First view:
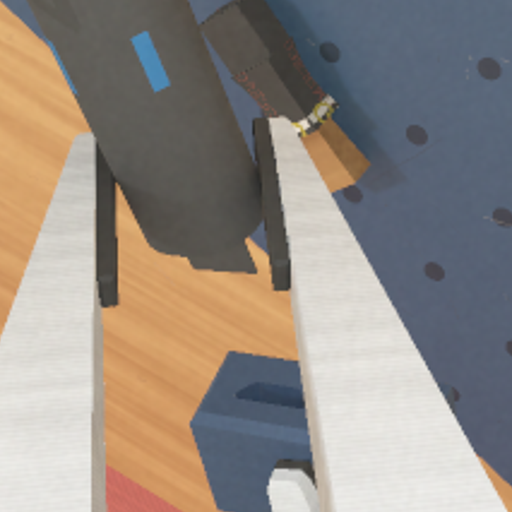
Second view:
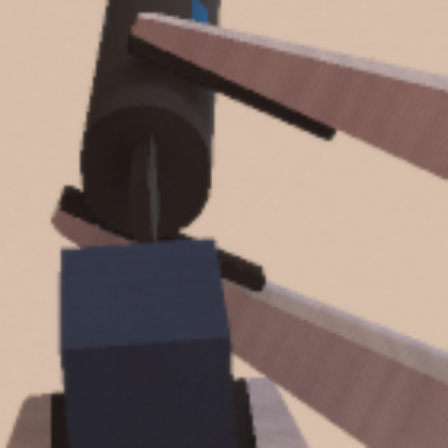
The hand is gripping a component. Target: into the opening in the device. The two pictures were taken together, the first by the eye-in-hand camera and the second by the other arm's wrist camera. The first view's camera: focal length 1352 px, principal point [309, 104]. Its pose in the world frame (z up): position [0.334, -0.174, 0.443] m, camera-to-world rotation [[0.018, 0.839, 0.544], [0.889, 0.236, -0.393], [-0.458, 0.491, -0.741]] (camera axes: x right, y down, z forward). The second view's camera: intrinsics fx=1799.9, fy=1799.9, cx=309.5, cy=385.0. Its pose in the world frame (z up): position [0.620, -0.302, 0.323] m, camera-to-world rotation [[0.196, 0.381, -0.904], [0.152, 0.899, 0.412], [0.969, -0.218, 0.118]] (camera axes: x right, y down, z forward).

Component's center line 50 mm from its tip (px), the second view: [163, 17]
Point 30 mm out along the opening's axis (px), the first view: [227, 224]
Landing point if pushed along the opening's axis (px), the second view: [149, 321]
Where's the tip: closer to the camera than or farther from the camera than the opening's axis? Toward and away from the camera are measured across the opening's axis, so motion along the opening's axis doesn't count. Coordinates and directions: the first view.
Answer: Farther
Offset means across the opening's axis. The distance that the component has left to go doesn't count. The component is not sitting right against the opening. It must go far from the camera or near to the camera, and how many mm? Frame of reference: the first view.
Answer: Near to the camera, by 1 mm.
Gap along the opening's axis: 23 mm
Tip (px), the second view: [141, 214]
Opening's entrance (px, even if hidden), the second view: [152, 335]
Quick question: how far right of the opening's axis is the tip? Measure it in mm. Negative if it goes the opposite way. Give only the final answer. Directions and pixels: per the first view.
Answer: -1
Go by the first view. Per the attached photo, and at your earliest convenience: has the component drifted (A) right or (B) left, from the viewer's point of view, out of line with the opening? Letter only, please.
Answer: B
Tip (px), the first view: [228, 265]
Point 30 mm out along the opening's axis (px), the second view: [140, 199]
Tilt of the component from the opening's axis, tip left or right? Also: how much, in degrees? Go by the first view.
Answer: Right, 7°
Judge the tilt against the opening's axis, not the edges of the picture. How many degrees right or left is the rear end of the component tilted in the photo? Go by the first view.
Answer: 7° left.
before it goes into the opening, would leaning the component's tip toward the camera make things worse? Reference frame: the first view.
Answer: no
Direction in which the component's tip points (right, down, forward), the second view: [0.02, 0.57, -0.82]
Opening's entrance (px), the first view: [273, 394]
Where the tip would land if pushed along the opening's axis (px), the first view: [263, 391]
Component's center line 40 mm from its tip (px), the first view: [113, 11]
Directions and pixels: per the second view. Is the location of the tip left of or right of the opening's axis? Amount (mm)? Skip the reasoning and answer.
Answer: 0 mm
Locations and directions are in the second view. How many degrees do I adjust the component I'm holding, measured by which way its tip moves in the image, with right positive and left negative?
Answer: 6°
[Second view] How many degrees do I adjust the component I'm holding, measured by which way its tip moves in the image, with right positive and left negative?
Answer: 6°
